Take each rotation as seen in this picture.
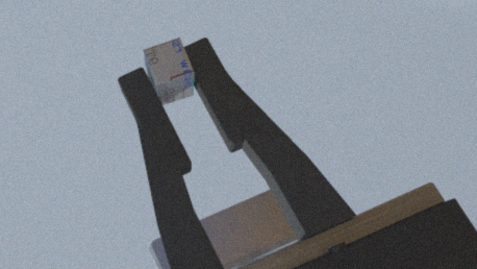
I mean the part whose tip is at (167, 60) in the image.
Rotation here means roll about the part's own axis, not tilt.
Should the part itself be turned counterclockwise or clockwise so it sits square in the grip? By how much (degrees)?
counterclockwise, 6 degrees
